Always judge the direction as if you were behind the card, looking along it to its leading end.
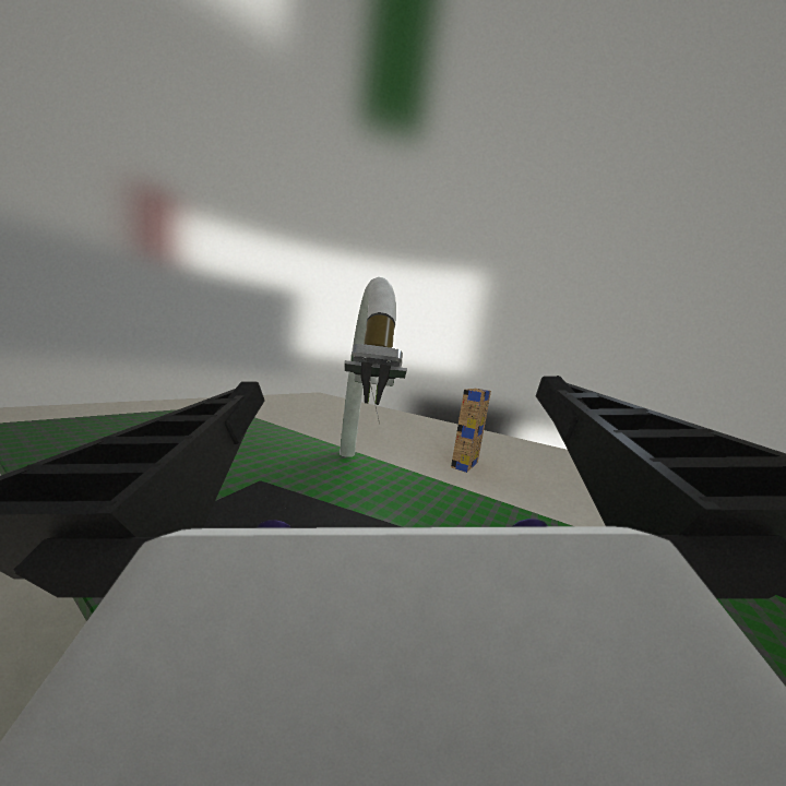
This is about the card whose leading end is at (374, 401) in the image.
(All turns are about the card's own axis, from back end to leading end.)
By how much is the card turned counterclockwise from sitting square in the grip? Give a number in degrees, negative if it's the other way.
-19.1
